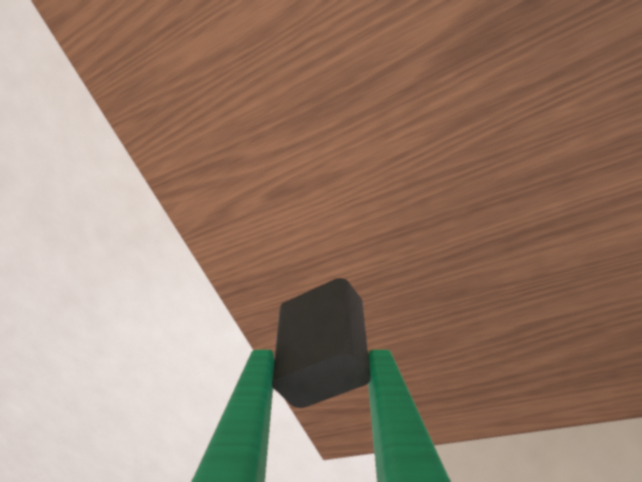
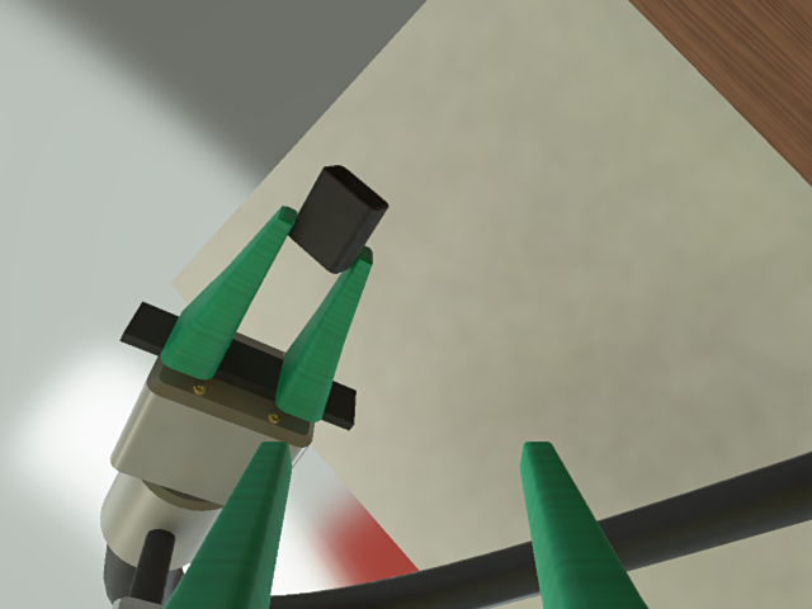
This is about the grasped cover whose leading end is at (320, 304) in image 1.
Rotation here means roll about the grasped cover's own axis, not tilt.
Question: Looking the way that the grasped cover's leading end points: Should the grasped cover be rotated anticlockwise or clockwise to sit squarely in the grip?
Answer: Clockwise
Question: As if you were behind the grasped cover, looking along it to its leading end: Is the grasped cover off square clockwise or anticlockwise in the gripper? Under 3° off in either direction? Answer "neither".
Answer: Anticlockwise
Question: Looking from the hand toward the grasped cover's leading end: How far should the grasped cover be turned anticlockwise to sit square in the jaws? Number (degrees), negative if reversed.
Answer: -31
